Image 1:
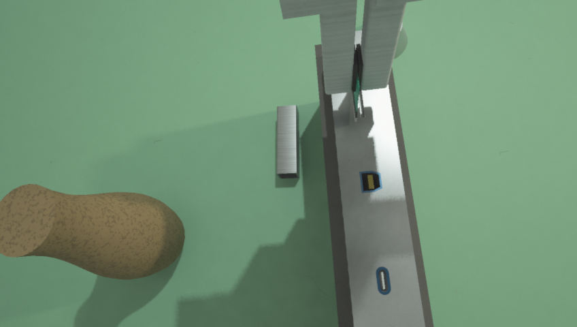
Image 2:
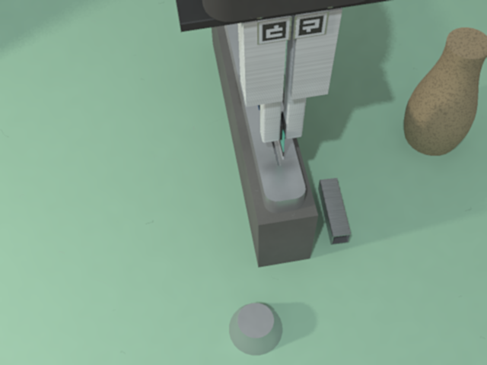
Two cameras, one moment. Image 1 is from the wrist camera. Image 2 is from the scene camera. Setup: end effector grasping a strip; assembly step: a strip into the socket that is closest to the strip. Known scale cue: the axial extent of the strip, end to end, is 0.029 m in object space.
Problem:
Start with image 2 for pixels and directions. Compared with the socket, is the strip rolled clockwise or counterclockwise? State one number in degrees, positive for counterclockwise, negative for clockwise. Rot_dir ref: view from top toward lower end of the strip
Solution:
0
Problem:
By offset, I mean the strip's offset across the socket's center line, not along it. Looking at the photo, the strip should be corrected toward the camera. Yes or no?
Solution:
Yes
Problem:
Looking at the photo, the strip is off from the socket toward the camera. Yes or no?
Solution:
No
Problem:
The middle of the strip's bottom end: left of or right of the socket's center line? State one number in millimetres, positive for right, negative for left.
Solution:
2.8
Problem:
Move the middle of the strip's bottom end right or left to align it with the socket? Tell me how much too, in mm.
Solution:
2.8 mm left
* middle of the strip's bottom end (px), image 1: (353, 103)
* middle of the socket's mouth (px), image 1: (360, 97)
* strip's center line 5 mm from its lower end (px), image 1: (353, 98)
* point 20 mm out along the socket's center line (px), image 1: (362, 75)
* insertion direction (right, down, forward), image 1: [0.15, 0.29, 0.95]
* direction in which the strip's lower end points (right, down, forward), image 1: [0.14, 0.36, 0.92]
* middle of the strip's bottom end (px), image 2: (280, 147)
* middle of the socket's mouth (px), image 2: (275, 152)
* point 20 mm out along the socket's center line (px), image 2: (276, 135)
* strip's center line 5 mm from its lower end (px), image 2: (280, 143)
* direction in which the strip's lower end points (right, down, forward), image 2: [0.02, 0.46, 0.89]
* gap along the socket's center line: 0.8 mm
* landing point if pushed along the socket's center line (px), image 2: (280, 147)
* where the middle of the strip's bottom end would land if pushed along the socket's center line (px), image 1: (353, 104)
